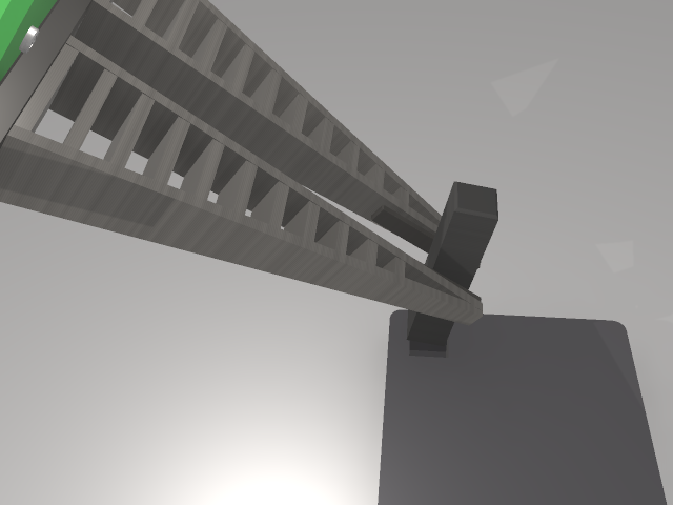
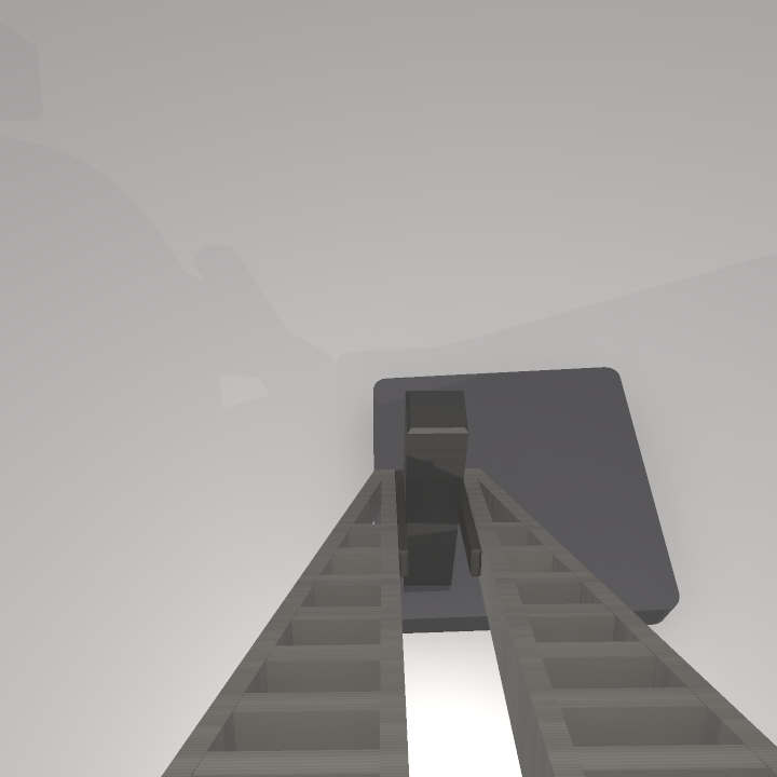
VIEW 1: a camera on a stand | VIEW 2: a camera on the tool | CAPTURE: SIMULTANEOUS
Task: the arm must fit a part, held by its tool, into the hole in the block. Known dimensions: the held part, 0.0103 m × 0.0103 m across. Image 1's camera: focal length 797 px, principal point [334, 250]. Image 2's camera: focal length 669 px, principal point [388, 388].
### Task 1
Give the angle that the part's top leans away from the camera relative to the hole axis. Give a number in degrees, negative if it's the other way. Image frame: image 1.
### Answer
-3.1
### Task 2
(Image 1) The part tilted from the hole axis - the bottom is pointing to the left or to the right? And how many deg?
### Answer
left, 11.2 degrees
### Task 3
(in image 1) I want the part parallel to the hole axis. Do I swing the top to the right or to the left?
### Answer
left
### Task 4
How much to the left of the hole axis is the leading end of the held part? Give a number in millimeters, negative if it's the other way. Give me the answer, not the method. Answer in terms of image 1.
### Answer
1.3
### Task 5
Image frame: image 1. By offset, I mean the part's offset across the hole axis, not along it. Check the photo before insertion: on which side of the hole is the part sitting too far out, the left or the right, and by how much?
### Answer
The left, 1.3 mm
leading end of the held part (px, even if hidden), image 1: [425, 329]
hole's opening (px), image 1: [429, 341]
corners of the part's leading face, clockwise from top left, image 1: [409, 314], [441, 320], [441, 345], [408, 339]
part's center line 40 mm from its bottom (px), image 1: [465, 227]
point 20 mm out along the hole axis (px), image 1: [432, 290]
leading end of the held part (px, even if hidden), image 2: [426, 566]
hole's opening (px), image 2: [426, 568]
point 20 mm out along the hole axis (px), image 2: [424, 533]
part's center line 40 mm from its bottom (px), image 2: [433, 445]
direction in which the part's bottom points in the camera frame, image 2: [0.00, 0.73, 0.69]
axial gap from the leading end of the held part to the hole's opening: 4.9 mm
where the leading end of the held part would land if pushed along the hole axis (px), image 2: [426, 573]
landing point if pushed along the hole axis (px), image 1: [424, 341]
